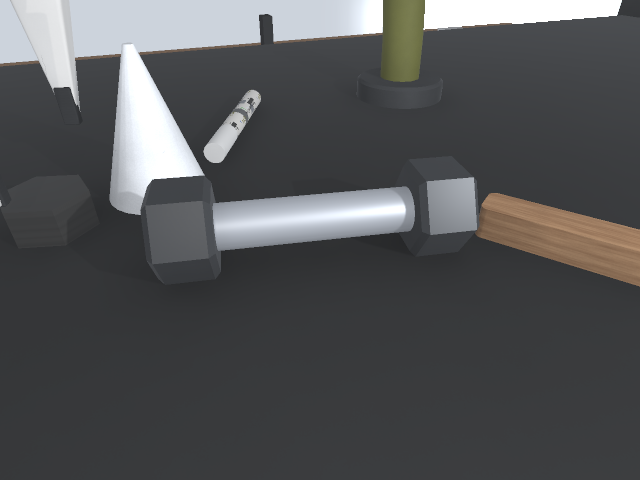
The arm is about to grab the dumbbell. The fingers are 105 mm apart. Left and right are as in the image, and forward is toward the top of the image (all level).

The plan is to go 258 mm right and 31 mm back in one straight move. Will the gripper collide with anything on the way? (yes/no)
yes
